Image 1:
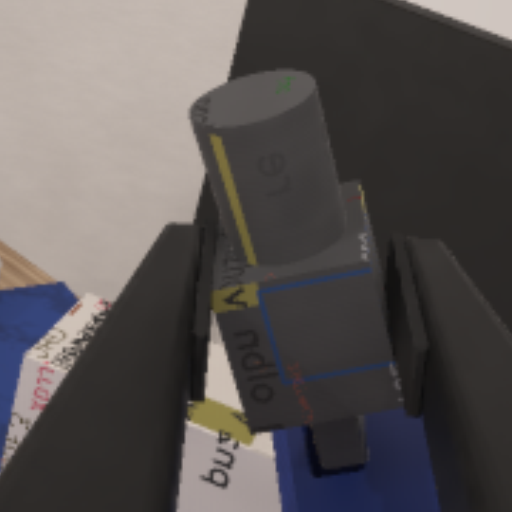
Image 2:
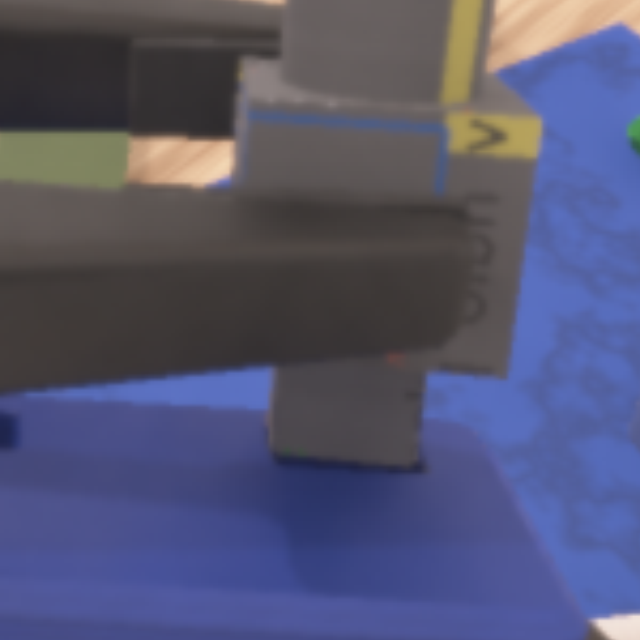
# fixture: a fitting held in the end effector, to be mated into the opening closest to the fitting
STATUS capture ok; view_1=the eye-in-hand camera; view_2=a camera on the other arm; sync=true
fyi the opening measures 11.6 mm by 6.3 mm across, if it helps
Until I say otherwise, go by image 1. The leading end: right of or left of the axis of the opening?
right
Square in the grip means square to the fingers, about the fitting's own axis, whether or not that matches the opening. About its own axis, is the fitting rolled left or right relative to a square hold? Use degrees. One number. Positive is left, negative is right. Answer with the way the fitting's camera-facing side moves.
2
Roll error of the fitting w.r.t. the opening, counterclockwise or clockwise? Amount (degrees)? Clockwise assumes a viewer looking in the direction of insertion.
clockwise, 7 degrees
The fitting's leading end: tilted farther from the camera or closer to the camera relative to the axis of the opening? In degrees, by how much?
farther, 1 degree
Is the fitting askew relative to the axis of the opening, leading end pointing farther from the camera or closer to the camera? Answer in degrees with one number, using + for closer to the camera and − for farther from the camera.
-1
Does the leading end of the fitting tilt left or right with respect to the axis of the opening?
right
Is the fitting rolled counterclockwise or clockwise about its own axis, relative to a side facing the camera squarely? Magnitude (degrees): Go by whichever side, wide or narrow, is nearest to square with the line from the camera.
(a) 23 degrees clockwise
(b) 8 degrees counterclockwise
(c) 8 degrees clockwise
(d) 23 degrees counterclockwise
c
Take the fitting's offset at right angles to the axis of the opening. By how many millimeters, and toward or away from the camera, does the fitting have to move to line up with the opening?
0.7 mm away from the camera.
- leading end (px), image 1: (344, 436)
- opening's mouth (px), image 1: (331, 440)
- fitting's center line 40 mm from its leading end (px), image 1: (265, 147)
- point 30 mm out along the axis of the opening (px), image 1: (303, 223)
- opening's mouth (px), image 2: (344, 447)
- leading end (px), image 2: (339, 445)
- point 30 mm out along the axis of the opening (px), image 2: (397, 88)
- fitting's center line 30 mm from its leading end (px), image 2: (380, 69)
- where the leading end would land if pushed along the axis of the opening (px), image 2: (337, 457)
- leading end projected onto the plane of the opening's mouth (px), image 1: (345, 443)
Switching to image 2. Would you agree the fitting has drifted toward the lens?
Yes
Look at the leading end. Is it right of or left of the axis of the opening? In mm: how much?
left, 0.4 mm
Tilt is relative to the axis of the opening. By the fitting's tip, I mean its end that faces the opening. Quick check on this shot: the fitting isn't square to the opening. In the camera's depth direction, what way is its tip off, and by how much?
Toward the camera, 7°
